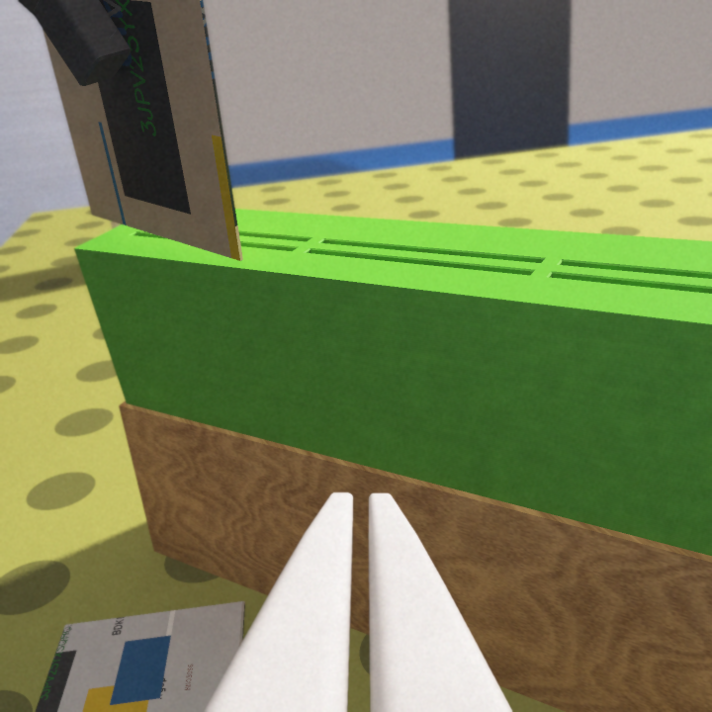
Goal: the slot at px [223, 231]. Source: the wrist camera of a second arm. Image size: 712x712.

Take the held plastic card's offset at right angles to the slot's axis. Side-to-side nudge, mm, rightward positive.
15.2 mm

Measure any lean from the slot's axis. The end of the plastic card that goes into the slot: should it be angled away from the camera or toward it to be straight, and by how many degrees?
Toward the camera, 6°

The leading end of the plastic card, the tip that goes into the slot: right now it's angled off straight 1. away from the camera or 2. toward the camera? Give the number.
1

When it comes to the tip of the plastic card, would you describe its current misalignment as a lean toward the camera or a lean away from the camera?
Away

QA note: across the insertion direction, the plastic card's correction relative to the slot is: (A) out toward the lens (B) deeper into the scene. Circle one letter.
B

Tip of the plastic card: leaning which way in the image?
Left

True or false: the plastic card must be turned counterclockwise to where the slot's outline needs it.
True

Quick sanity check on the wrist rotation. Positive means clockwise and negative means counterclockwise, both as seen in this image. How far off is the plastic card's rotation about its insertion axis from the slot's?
5°

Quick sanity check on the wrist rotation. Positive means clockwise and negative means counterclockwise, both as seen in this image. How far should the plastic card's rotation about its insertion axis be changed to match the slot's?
-5°
